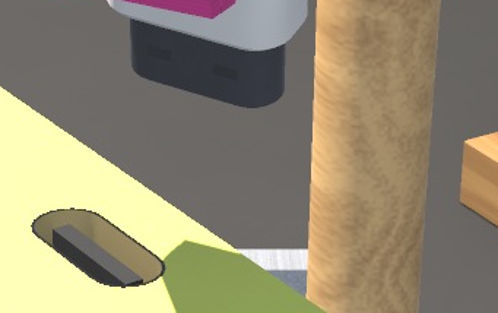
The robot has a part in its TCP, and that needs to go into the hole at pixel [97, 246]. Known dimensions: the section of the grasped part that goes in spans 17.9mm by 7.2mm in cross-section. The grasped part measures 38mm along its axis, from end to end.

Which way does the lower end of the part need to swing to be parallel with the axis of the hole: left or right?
left

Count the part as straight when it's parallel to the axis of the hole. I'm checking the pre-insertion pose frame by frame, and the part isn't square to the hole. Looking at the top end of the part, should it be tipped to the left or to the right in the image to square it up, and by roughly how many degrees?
To the right, about 2°

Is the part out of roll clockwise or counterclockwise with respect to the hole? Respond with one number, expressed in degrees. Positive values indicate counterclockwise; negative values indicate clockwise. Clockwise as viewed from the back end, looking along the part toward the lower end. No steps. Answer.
28

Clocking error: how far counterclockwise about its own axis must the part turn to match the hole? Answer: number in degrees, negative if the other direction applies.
-28

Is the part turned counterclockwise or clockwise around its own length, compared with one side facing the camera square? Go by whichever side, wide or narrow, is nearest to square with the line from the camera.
clockwise

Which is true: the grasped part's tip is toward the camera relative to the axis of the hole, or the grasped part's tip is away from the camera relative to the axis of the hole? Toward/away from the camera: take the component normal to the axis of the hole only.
away

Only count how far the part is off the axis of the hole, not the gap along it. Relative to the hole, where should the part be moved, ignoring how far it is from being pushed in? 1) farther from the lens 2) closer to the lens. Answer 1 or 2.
2

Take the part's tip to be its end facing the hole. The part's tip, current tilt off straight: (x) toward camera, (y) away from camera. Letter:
y

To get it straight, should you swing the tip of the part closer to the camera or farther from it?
closer

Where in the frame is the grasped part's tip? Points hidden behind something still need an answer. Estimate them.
[207, 76]

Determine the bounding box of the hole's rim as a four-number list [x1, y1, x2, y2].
[35, 210, 161, 285]

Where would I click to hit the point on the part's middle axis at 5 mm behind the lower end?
[207, 39]

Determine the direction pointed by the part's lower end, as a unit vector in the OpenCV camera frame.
[0.00, 0.82, 0.57]

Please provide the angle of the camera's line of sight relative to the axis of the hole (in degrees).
62°

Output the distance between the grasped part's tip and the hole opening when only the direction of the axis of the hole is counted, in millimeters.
13 mm

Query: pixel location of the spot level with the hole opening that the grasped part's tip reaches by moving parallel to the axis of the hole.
[205, 183]
